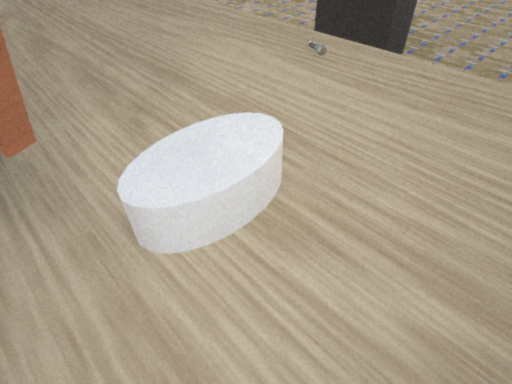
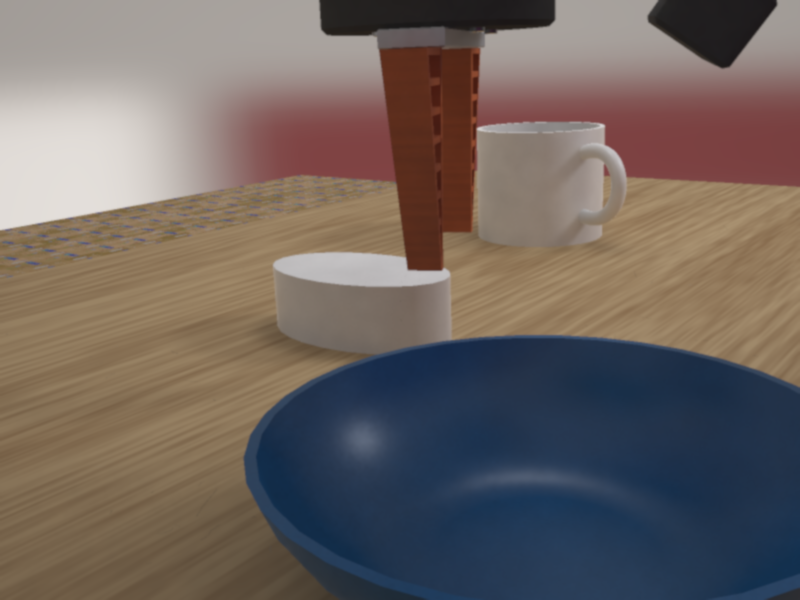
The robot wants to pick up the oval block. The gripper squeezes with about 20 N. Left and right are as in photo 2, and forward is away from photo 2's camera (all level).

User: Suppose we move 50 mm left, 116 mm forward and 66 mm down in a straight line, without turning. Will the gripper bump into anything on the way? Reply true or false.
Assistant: true
